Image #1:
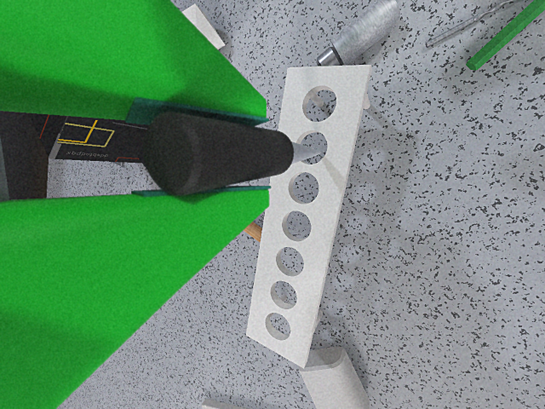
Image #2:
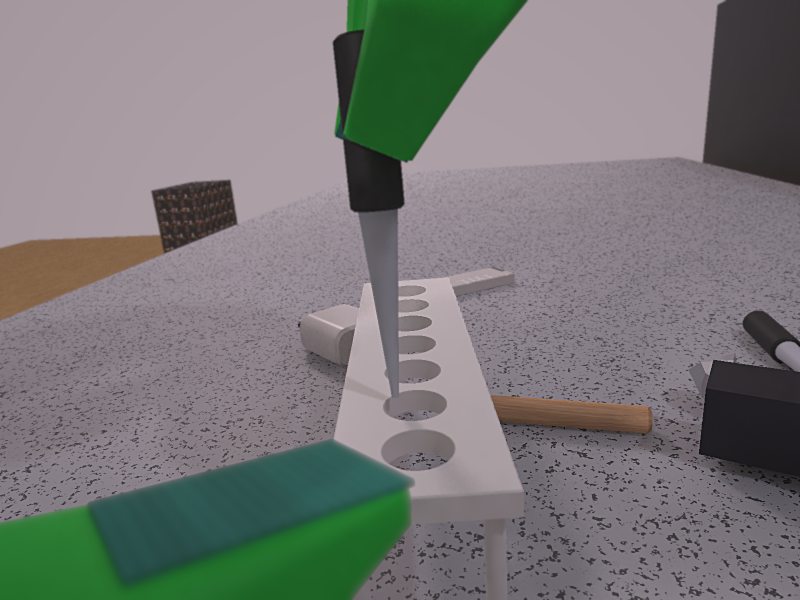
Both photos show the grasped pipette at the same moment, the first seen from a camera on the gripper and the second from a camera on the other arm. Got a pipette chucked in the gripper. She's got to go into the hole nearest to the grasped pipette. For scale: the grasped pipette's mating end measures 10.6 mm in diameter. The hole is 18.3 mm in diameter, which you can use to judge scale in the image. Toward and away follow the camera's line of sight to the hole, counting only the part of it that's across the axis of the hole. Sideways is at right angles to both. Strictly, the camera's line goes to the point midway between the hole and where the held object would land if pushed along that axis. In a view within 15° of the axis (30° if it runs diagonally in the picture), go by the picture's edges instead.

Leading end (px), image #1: (318, 152)
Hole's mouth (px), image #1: (310, 147)
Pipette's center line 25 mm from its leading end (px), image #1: (302, 152)
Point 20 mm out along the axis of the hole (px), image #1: (297, 143)
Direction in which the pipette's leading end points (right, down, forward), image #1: [0.46, -0.19, 0.87]
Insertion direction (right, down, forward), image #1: [0.46, -0.10, 0.88]
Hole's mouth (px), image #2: (415, 404)
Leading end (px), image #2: (395, 396)
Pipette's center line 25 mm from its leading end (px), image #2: (387, 312)
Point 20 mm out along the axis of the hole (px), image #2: (410, 339)
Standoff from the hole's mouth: 0.0018 m
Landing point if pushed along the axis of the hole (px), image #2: (395, 402)
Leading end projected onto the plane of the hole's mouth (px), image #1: (319, 152)
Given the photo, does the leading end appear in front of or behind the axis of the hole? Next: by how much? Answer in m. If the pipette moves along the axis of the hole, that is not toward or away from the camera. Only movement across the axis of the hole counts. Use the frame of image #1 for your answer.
0.0057 m in front
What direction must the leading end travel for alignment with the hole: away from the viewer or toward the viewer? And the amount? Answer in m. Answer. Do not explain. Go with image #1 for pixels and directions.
0.0057 m away
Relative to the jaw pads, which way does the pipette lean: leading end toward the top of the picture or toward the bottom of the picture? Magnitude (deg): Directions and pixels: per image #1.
5° up
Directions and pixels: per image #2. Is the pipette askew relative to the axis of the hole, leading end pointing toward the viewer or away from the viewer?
Toward
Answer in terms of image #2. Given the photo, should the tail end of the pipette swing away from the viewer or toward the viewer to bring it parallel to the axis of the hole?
Toward
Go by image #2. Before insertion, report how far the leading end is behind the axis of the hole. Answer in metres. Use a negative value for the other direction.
0.0022
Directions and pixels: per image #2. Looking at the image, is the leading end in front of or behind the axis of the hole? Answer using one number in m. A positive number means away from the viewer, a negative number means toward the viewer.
0.0022
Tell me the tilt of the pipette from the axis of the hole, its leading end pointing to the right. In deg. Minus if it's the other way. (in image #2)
1
